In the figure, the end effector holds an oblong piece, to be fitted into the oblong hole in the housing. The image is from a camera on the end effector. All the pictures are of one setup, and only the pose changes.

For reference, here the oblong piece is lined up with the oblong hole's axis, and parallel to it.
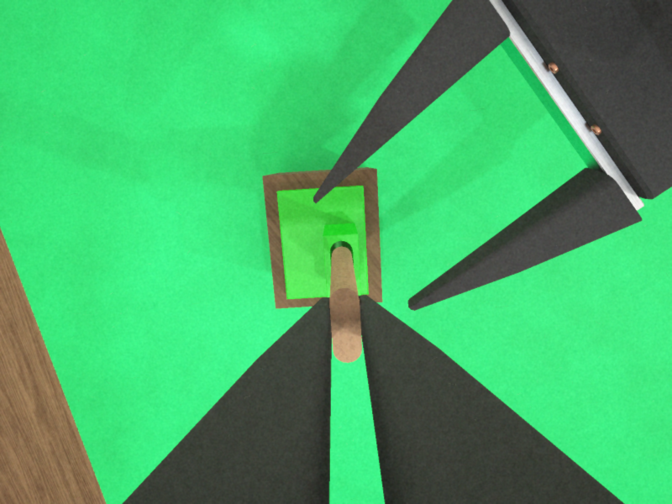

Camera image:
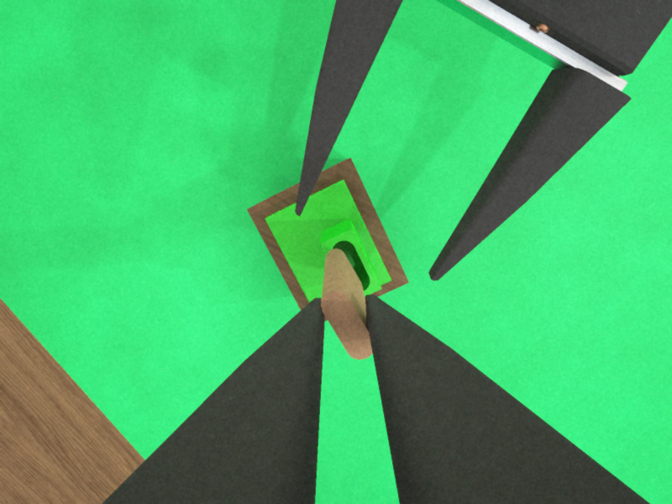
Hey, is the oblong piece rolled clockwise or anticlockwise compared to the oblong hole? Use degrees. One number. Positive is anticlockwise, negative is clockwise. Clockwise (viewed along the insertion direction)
3
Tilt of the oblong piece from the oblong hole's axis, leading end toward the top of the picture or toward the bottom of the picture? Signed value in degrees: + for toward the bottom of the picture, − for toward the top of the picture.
0
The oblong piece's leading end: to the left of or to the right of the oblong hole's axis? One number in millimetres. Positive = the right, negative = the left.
-3.9
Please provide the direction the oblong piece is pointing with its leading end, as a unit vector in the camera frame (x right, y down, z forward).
[-0.01, -0.21, 0.98]

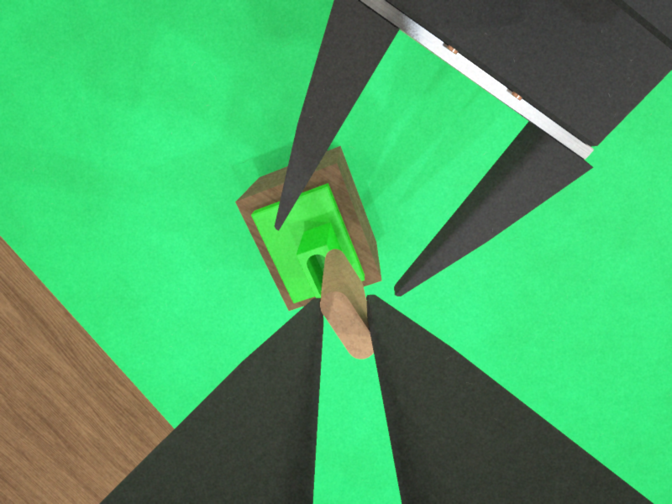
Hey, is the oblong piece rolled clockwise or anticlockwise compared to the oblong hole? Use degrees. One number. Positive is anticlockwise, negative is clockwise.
11
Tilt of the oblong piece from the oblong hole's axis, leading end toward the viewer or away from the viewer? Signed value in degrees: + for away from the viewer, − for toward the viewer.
10
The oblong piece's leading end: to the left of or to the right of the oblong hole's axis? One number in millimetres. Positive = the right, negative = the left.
11.6
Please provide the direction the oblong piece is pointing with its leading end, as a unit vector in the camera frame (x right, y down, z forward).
[-0.01, -0.21, 0.98]

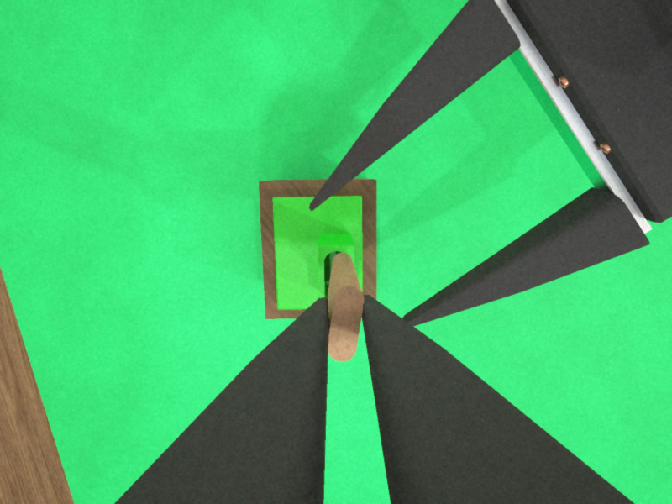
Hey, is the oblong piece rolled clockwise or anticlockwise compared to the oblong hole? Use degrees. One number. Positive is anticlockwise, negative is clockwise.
-9
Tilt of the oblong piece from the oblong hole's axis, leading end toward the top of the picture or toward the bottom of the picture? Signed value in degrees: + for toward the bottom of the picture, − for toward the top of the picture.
1
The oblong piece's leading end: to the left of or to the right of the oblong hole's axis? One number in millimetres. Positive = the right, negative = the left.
2.0
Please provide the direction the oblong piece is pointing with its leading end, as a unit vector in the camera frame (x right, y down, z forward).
[-0.03, -0.16, 0.99]

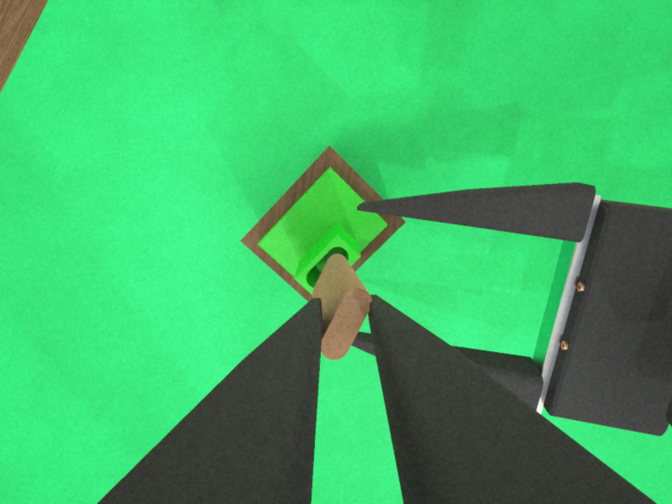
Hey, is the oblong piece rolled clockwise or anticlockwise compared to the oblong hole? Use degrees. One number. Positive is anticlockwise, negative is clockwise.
17
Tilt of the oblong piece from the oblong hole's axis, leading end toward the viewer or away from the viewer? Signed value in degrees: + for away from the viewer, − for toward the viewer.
5
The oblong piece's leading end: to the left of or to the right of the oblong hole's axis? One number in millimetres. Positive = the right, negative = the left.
1.6
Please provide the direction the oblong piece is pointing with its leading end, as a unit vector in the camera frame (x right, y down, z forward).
[-0.11, -0.17, 0.98]

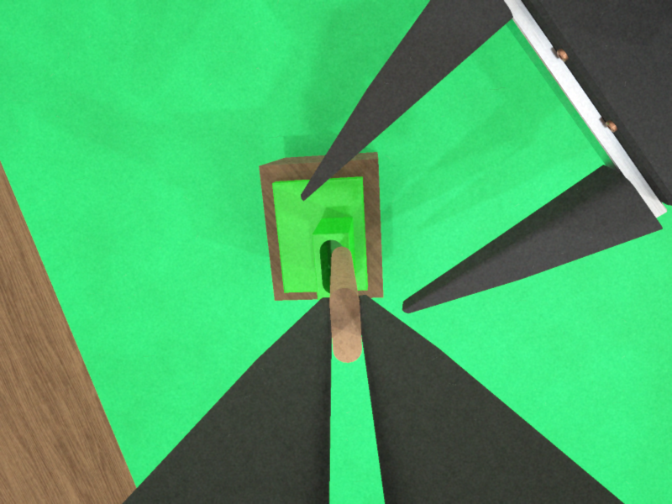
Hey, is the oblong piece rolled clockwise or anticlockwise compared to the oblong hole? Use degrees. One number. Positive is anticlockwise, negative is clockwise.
0
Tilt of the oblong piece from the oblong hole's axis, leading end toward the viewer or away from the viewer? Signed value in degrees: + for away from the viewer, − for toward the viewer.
5
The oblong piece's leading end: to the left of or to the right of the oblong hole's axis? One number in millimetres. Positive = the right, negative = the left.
5.8
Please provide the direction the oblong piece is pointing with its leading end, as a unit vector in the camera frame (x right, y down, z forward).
[-0.01, -0.21, 0.98]

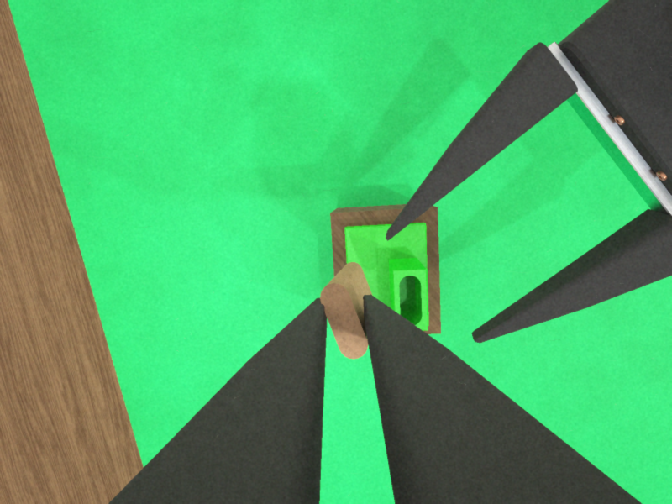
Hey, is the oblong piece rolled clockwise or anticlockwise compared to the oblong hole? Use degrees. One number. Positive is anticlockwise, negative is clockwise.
18
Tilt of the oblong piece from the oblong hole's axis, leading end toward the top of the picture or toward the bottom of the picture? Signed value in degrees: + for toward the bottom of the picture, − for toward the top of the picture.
4
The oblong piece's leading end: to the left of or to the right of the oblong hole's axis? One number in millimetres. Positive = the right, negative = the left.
-30.6
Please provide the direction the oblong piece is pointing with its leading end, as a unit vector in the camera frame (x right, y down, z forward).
[0.12, -0.08, 0.99]

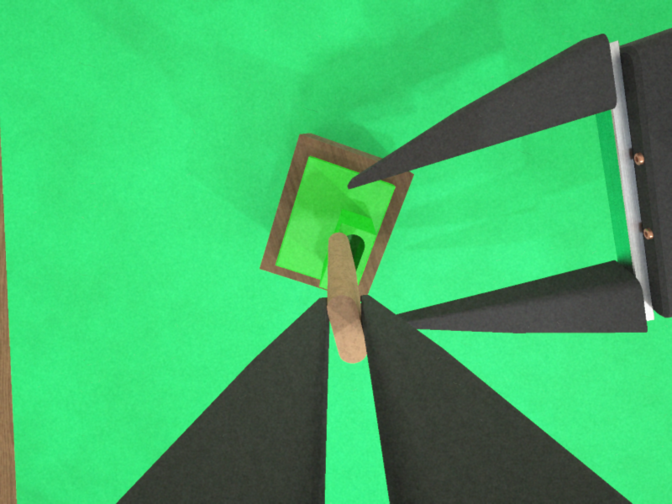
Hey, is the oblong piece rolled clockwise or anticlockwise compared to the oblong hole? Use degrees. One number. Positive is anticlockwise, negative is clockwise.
32
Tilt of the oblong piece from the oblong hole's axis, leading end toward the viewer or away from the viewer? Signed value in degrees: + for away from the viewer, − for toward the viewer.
-4
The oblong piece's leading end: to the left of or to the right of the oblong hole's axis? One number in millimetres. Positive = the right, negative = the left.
-2.6
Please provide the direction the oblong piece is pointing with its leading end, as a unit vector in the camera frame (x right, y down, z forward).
[-0.02, -0.35, 0.94]
